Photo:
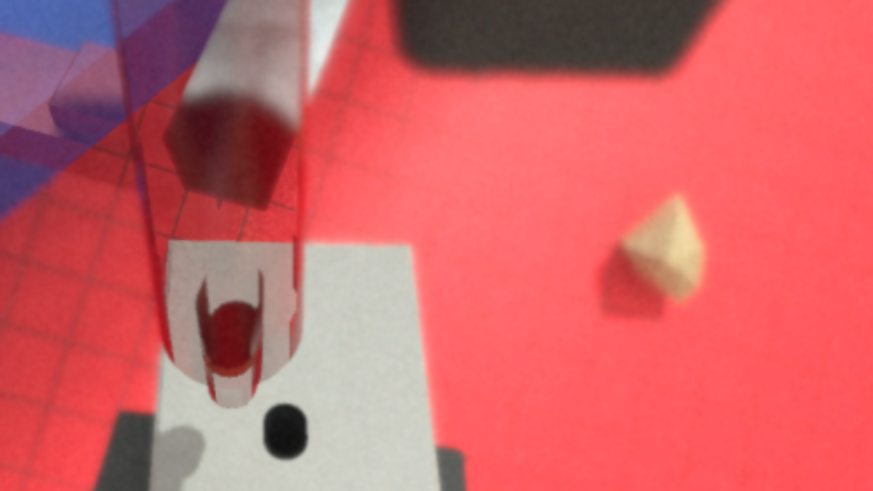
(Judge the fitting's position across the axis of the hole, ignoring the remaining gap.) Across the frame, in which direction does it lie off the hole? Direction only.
left
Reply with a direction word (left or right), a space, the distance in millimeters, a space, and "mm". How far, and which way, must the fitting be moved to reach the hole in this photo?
right 3 mm
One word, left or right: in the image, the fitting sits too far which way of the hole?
left
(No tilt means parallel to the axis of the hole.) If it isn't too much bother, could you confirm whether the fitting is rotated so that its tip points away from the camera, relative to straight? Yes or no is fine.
Yes
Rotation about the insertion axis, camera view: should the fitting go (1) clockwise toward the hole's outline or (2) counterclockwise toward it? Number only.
2
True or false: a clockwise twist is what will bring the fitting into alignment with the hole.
False
